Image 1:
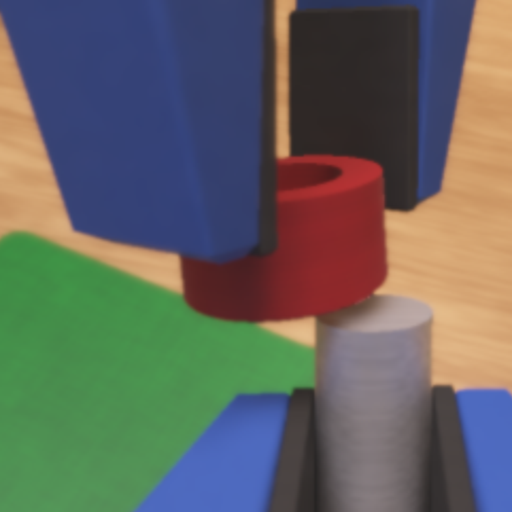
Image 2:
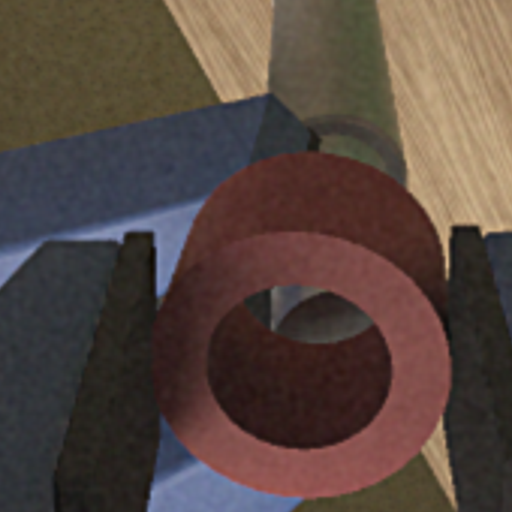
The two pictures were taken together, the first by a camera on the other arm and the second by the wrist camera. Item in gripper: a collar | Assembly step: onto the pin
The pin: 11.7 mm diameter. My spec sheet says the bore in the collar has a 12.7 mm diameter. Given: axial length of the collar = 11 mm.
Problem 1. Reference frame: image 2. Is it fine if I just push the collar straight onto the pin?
No. Tilt the collar's tail end 6.0° right, pivoting on its leading end. Move the collar 2.0 mm right and 9.0 mm to the far side. Then guide it straight on.
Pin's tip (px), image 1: (373, 311)
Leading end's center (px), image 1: (288, 282)
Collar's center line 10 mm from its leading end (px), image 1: (280, 187)
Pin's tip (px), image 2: (342, 352)
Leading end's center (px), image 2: (314, 271)
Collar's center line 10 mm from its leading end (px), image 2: (300, 358)
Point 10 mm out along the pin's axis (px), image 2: (346, 446)
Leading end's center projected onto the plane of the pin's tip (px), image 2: (314, 255)
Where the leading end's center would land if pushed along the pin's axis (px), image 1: (288, 302)
